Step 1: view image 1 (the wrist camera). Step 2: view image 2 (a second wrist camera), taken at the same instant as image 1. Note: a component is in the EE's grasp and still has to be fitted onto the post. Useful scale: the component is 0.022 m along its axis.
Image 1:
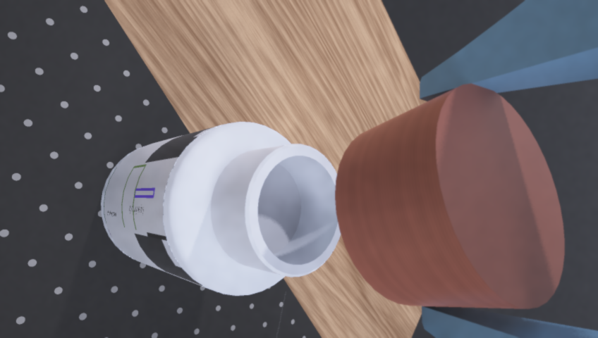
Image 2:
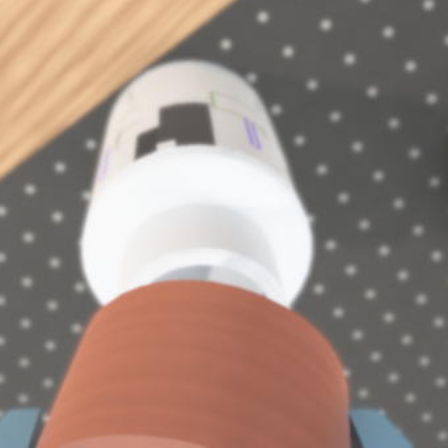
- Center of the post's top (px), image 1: (302, 209)
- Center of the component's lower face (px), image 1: (402, 211)
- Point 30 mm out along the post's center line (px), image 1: (413, 214)
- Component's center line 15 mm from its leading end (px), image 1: (467, 197)
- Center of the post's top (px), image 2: (201, 324)
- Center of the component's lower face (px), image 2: (209, 379)
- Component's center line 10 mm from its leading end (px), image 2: (197, 443)
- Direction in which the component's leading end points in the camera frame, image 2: [0.21, -0.49, 0.85]
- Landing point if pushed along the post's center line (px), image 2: (201, 283)
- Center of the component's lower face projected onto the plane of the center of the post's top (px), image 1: (328, 208)
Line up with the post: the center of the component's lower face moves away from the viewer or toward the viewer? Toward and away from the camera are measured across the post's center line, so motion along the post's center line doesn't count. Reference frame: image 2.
Away
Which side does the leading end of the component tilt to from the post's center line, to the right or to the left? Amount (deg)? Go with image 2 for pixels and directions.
12 degrees right
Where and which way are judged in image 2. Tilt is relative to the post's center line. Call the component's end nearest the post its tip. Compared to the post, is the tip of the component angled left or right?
Right.
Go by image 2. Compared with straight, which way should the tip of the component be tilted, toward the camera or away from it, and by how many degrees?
Away from the camera, 5°
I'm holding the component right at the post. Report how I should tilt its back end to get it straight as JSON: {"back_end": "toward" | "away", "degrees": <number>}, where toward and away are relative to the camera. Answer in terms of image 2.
{"back_end": "toward", "degrees": 5}
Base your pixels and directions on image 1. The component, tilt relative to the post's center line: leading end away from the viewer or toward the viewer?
Away
